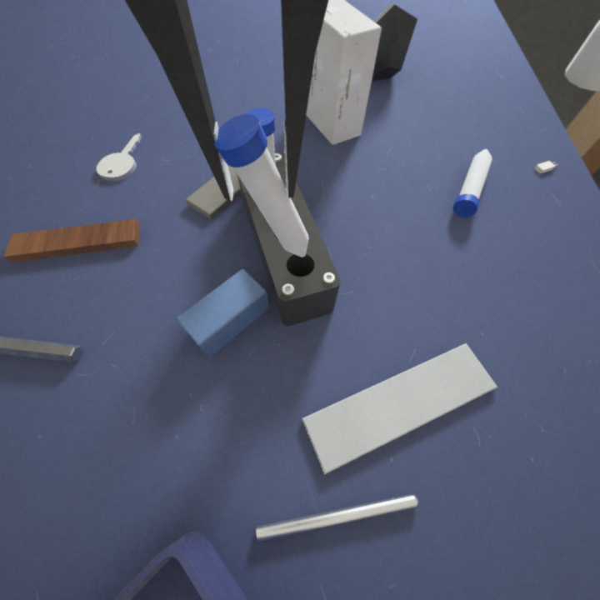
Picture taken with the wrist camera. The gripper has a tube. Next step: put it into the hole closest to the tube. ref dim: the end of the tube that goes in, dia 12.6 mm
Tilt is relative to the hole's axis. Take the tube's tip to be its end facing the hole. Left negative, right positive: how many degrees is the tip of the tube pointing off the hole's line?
18°
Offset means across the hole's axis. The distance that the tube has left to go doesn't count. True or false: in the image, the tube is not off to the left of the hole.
True
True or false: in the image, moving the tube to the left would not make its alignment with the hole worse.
True
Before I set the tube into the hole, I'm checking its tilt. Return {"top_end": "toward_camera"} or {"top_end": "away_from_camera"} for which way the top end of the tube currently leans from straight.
{"top_end": "toward_camera"}
